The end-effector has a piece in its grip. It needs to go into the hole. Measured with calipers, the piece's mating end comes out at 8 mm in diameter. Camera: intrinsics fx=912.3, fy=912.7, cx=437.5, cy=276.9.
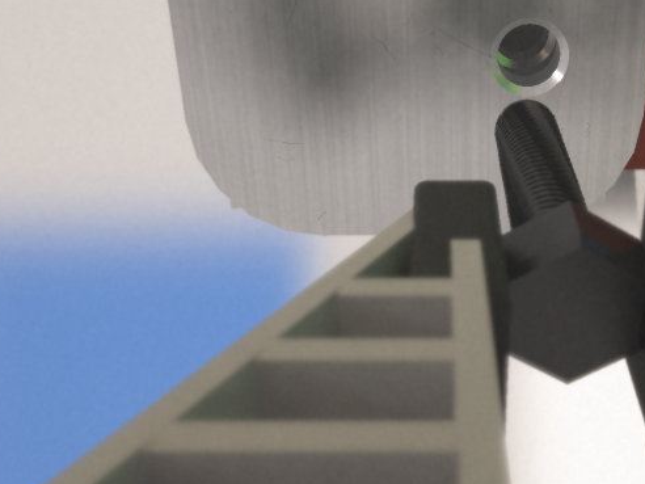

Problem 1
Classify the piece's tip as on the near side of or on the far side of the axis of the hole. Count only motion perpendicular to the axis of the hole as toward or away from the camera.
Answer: far side
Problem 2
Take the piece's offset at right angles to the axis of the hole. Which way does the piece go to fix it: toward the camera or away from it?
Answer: Toward the camera, 1.8 mm.
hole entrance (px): (529, 57)
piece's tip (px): (525, 128)
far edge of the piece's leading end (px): (533, 155)
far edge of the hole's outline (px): (538, 87)
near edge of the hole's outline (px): (520, 27)
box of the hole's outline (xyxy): [497, 25, 561, 88]
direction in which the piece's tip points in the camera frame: [0.00, -0.47, 0.89]
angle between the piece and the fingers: 2°
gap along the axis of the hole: 24.4 mm
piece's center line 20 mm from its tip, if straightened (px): (540, 187)
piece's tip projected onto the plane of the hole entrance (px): (511, 76)
